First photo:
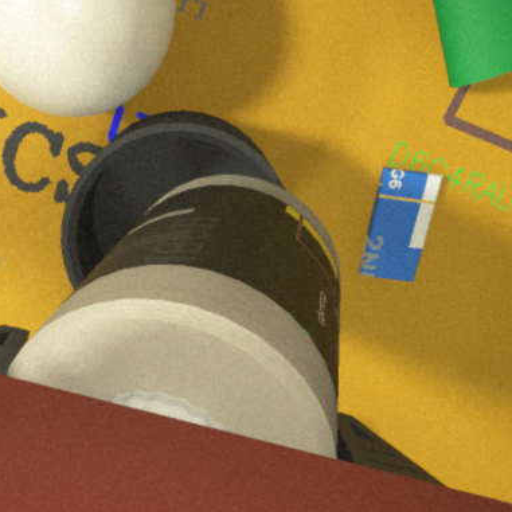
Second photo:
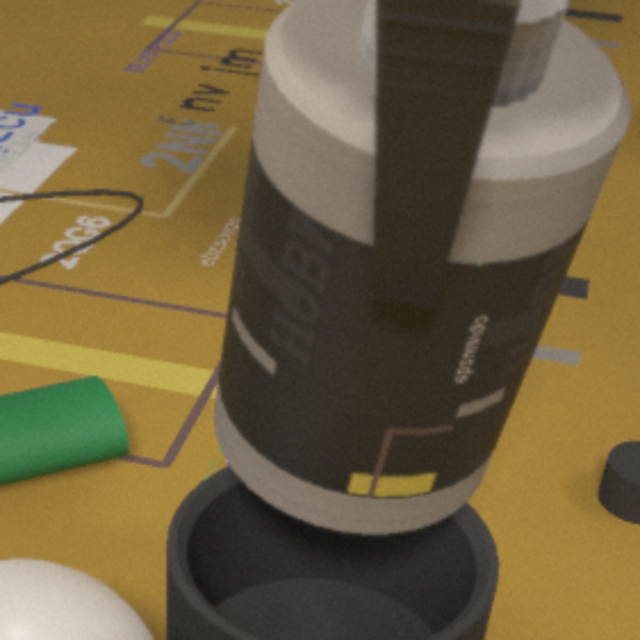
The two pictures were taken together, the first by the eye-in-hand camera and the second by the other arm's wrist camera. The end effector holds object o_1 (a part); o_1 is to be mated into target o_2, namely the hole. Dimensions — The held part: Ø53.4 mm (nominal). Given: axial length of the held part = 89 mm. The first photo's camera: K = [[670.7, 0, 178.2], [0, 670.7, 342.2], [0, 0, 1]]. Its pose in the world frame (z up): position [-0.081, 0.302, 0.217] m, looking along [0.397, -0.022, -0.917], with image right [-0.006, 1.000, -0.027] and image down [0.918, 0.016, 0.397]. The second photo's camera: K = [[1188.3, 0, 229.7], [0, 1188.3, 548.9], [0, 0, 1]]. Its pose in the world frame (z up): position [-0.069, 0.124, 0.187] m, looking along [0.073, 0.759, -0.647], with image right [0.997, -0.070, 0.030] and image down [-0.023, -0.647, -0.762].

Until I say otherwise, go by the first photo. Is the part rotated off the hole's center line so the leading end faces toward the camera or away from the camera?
toward
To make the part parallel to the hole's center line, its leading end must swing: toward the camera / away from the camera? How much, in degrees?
away, 4°
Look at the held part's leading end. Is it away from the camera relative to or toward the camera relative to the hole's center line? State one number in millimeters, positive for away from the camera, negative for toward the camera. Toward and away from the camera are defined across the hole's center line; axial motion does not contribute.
4.5
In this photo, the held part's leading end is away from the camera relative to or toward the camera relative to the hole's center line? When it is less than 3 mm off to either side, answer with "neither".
away
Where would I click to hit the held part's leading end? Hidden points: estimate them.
(231, 279)
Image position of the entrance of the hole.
(178, 246)
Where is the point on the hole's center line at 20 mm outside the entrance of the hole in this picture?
(176, 268)
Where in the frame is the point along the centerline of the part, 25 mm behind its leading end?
(214, 321)
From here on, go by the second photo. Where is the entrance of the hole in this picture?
(332, 544)
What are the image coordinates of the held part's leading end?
(349, 433)
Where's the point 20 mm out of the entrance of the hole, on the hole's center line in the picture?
(341, 460)
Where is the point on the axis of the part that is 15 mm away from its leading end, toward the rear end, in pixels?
(365, 376)
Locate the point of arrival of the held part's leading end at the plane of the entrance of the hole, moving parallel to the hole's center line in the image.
(342, 500)
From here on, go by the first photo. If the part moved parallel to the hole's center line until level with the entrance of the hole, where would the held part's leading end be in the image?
(228, 260)
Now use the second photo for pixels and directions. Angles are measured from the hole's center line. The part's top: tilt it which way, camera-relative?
Away from the camera.
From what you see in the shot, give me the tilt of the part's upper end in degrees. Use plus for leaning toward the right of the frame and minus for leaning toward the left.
6°
